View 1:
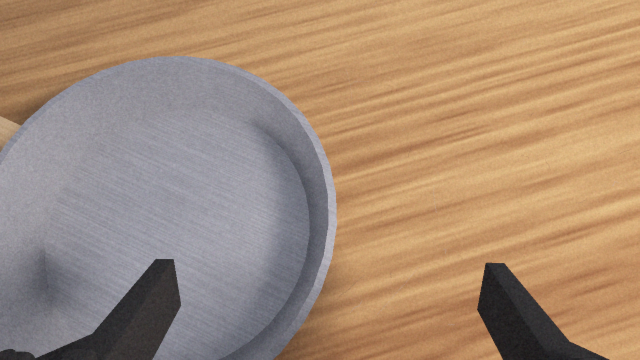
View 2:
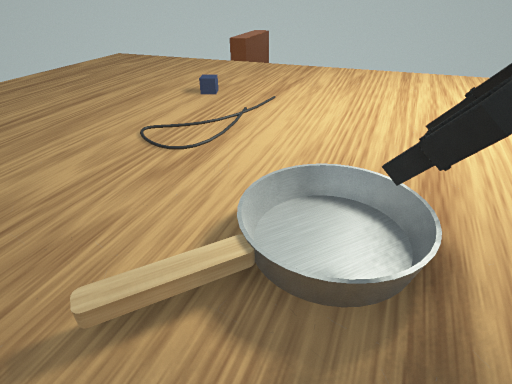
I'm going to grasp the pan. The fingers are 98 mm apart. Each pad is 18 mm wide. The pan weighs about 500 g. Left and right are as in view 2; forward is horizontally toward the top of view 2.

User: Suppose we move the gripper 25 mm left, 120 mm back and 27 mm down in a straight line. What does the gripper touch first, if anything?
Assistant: Nothing
